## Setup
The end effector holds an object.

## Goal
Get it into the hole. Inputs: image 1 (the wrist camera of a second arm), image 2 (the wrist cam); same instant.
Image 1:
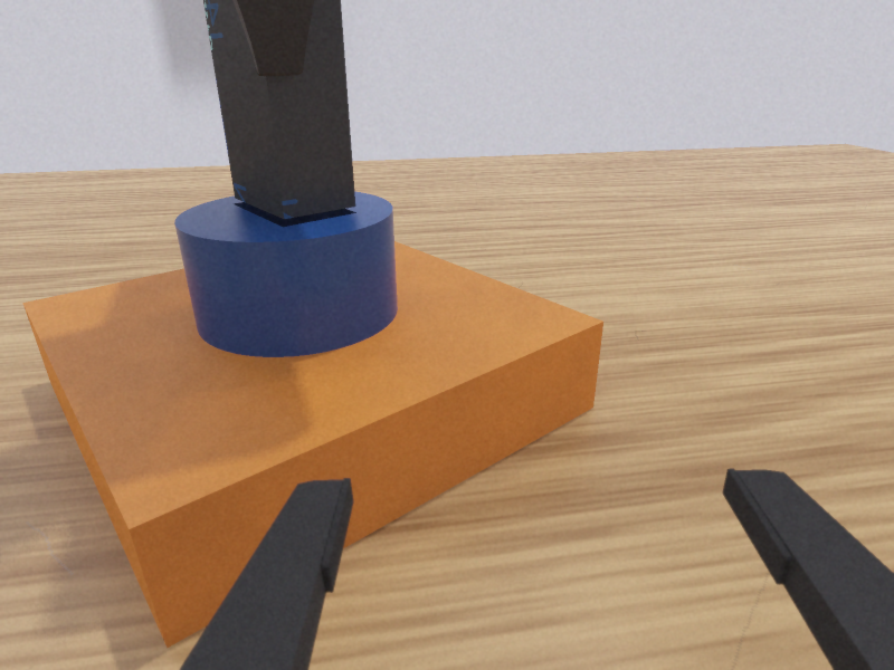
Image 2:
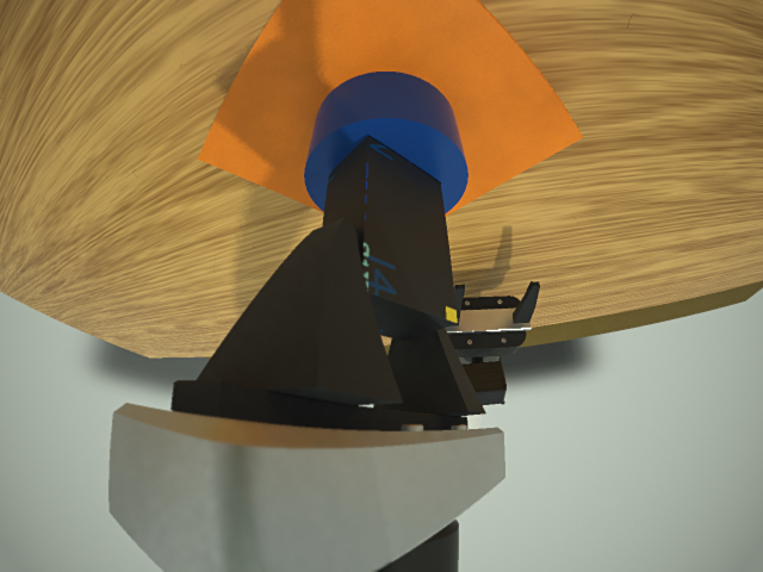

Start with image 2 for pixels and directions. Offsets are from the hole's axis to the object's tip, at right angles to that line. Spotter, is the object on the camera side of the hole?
Yes
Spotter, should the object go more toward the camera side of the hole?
No
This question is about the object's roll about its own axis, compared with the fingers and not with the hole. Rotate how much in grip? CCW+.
-19.1°
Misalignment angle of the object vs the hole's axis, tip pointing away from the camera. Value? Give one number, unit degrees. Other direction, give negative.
0.4
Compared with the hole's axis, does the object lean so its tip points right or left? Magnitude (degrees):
0.0°
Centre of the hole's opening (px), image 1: [292, 208]
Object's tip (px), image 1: [293, 202]
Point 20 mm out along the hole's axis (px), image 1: [285, 146]
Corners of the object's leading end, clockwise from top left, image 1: [234, 198], [301, 188], [355, 206], [284, 219]
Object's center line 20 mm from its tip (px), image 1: [286, 141]
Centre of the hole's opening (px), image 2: [386, 177]
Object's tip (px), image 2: [385, 177]
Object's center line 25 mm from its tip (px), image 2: [386, 226]
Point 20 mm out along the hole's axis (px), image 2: [386, 215]
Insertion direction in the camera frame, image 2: [0.00, -0.90, 0.43]
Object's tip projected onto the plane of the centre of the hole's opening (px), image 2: [385, 174]
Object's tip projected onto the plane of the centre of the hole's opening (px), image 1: [294, 207]
